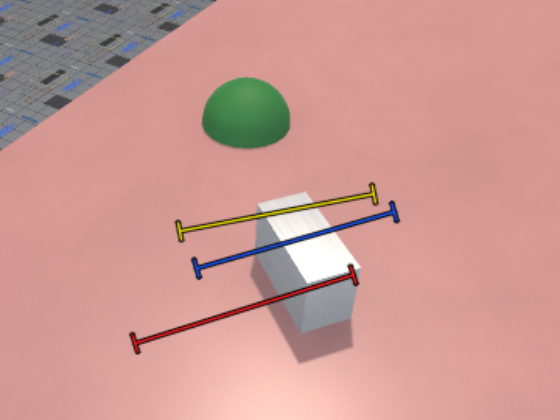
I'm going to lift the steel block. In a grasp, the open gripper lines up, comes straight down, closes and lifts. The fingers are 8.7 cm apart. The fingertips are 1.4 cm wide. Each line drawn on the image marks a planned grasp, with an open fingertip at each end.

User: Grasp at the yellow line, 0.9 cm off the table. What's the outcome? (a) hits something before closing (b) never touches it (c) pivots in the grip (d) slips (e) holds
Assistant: b
